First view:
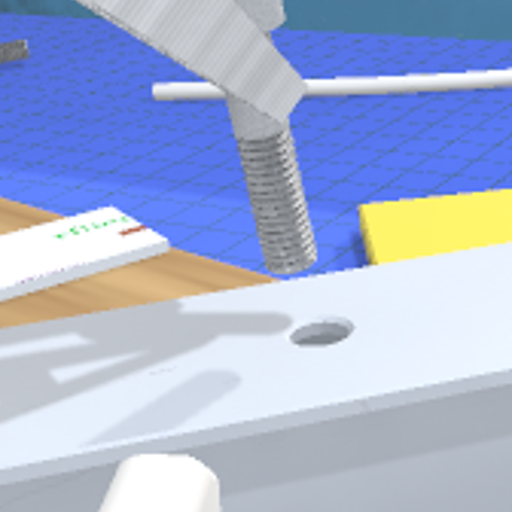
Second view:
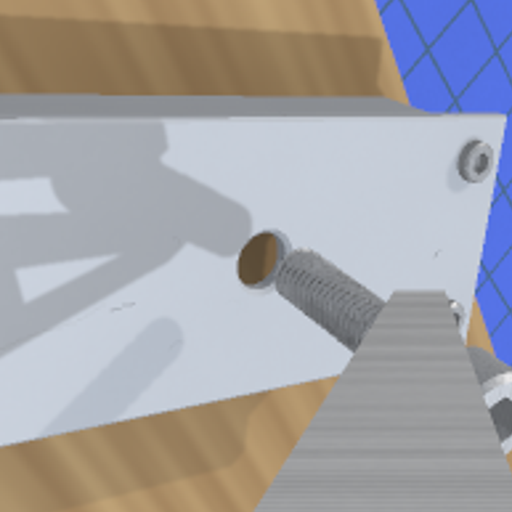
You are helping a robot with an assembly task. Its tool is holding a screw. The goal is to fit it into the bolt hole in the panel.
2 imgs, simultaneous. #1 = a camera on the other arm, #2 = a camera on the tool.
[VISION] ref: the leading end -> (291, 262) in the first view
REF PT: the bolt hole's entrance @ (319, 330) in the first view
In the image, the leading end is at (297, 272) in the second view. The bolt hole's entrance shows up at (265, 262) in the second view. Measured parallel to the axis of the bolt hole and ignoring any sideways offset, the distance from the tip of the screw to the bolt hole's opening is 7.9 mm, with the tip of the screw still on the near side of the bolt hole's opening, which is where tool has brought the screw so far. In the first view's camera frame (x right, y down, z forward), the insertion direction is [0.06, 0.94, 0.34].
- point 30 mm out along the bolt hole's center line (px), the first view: (293, 66)
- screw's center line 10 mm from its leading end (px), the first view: (273, 180)
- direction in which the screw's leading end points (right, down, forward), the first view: [0.14, 0.89, 0.43]
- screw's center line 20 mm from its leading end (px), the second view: (409, 357)
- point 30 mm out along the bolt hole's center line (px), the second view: (457, 362)
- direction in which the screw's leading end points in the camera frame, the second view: [-0.61, -0.47, 0.64]
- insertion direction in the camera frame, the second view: [-0.71, -0.38, 0.60]
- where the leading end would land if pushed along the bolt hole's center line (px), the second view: (251, 249)
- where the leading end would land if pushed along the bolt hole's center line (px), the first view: (298, 327)
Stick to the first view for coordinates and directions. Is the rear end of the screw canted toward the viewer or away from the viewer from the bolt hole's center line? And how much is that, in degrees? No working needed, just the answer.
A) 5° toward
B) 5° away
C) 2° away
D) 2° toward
A
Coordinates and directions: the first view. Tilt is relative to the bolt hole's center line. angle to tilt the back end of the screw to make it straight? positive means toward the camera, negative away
-5°
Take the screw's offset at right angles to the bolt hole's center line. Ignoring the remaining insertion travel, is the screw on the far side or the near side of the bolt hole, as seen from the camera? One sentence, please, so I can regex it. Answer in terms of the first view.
It is on the far side.
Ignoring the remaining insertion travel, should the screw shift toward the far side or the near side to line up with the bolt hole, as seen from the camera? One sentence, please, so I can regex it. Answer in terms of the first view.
It should shift toward the near side.
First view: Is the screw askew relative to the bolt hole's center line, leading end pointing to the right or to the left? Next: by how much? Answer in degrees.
right, 6°
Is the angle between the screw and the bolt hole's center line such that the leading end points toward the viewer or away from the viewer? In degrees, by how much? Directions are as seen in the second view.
away, 4°
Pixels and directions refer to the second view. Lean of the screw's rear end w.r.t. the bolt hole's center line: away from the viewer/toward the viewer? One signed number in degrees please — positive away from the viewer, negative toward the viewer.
-4
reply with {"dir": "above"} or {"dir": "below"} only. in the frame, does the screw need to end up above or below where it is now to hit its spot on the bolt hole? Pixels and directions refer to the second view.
{"dir": "below"}
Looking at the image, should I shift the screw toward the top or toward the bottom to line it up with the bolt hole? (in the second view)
Shift it toward the bottom of the image.
